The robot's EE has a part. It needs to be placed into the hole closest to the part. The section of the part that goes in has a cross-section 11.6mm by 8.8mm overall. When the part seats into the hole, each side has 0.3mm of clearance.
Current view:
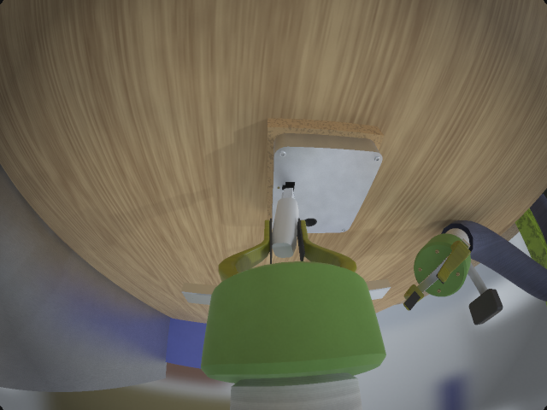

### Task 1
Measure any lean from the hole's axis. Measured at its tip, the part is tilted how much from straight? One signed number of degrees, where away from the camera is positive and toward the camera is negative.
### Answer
+10.6°
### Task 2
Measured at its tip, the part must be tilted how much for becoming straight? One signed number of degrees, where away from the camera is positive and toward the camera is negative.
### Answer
-10.6°
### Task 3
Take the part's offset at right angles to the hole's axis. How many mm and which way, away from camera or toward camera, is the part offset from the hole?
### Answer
2.7 mm away from the camera.
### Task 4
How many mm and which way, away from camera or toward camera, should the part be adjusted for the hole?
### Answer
2.7 mm toward the camera.
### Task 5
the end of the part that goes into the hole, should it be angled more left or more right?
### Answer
left
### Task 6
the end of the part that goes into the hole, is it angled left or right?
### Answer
right
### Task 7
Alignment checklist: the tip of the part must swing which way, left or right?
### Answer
left
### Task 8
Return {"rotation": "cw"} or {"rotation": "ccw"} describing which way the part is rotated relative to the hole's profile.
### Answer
{"rotation": "ccw"}
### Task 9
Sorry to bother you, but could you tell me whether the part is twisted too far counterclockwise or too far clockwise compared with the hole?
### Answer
Counterclockwise
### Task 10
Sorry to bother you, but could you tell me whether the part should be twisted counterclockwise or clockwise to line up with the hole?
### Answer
Clockwise
